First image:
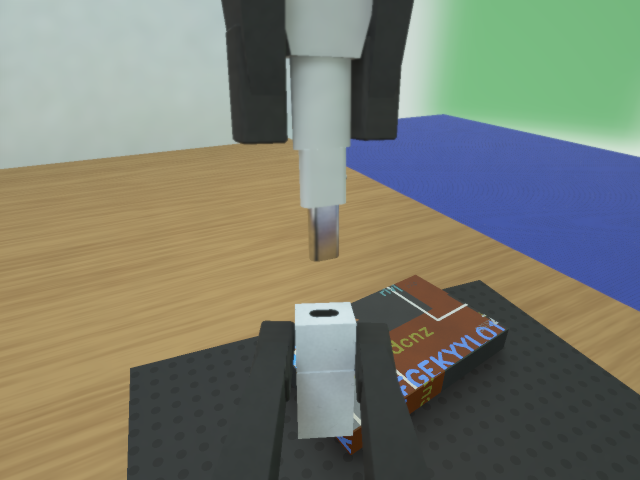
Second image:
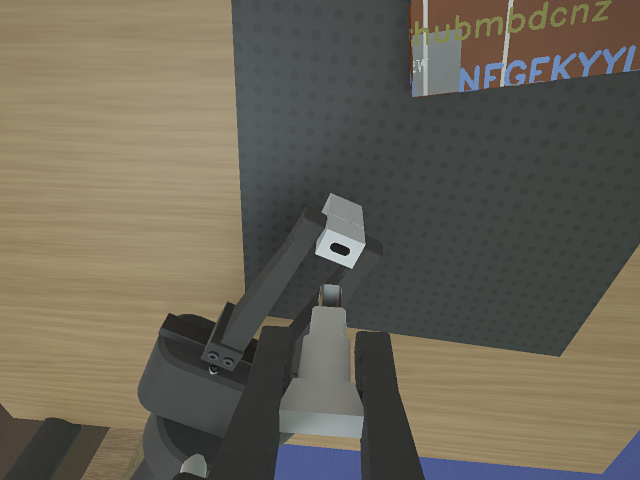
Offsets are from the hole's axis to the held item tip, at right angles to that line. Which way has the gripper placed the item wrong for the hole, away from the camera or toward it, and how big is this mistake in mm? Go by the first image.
Toward the camera, 6.1 mm.
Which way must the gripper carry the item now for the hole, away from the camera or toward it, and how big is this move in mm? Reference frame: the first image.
Away from the camera, 6.1 mm.
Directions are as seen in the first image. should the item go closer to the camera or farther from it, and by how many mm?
farther from the camera, 6.1 mm
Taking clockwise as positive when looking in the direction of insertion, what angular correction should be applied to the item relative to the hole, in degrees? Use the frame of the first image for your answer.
21°
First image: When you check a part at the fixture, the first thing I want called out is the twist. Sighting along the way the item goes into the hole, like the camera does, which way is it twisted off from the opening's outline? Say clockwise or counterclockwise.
counterclockwise
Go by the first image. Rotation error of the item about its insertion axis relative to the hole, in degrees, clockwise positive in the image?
-21
